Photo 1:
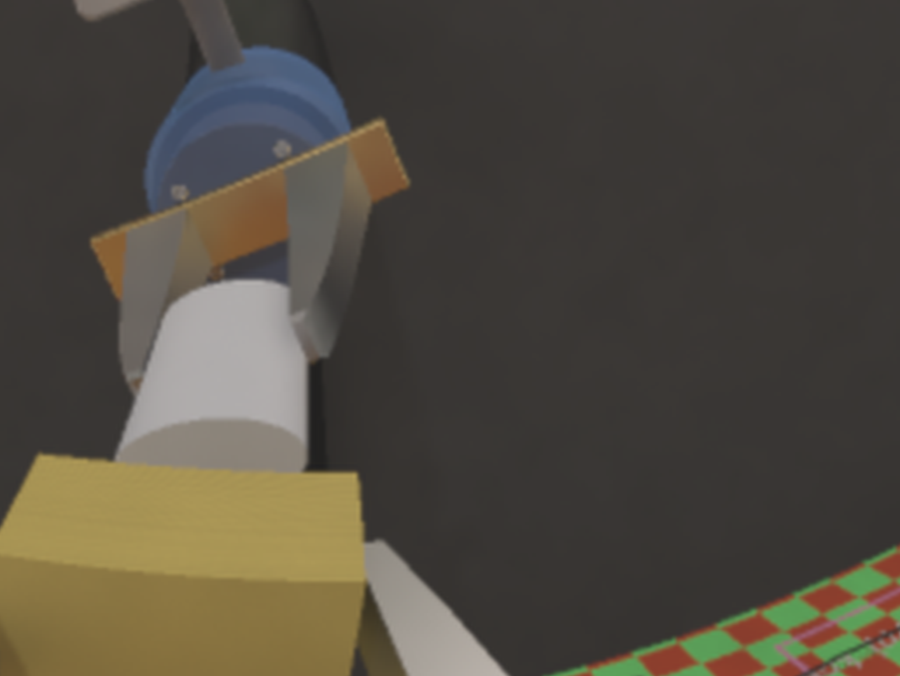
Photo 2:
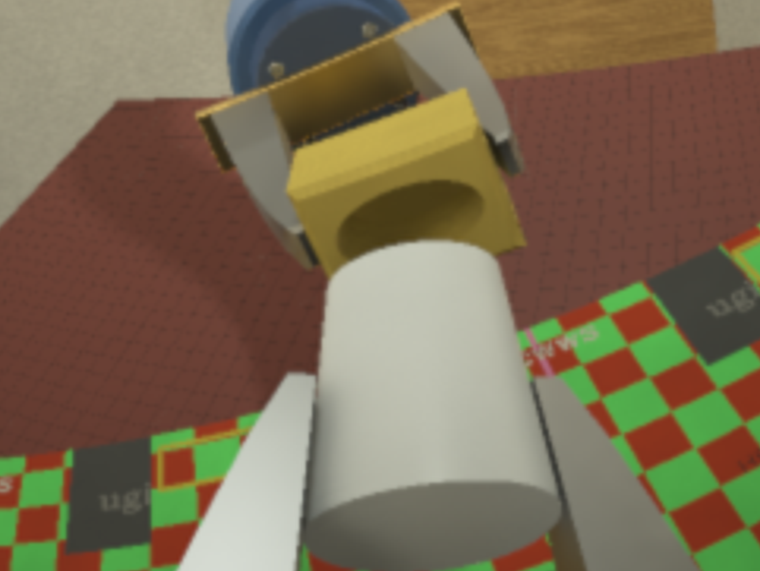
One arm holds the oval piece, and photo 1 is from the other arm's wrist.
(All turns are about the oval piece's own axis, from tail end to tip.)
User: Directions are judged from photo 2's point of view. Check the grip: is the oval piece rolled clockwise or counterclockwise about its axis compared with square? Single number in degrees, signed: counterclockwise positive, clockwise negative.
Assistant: 13
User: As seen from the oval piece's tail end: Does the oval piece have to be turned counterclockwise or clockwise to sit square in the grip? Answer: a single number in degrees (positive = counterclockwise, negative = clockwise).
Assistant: -13
